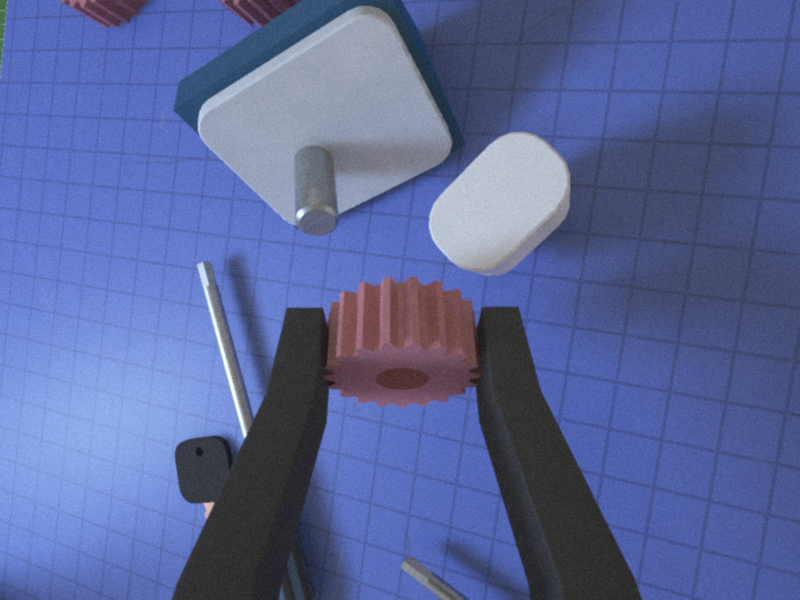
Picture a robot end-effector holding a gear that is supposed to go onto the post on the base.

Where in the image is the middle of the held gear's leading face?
(401, 318)
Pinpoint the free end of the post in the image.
(317, 223)
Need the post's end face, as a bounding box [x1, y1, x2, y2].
[299, 209, 335, 235]
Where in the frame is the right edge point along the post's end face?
(335, 221)
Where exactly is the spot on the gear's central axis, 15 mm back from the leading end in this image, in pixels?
(401, 370)
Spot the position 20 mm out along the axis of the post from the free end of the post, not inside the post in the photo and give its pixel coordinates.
(320, 274)
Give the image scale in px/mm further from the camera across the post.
2.5
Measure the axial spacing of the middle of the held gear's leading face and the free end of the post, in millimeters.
34.6 mm
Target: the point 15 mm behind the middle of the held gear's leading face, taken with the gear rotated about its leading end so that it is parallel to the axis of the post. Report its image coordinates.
(409, 367)
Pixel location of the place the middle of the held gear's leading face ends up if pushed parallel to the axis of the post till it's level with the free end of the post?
(385, 226)
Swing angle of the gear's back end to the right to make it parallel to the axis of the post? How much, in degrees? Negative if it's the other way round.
8
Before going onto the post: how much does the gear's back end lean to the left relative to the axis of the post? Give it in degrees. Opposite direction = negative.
8
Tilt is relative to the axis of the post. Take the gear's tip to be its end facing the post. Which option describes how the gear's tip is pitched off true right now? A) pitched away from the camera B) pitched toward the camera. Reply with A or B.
B
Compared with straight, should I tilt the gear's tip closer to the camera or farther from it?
Farther from the camera.
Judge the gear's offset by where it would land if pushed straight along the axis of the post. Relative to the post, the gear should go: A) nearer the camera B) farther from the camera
A
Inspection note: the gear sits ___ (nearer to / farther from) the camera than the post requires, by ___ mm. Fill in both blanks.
Farther from, 4.2 mm
